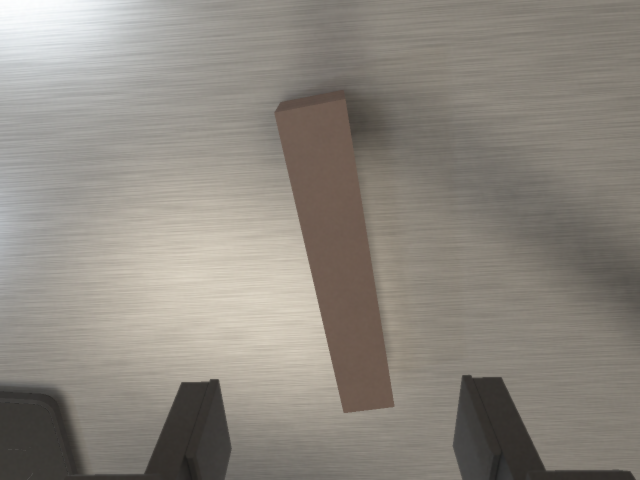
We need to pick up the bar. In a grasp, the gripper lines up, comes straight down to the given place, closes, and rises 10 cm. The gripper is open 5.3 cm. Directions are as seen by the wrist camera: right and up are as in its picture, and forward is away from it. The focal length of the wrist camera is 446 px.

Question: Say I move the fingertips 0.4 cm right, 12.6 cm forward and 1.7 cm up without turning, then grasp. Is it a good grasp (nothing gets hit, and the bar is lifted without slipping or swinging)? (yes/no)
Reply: yes

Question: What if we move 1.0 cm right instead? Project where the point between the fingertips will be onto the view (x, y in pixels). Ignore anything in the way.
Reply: (383, 412)
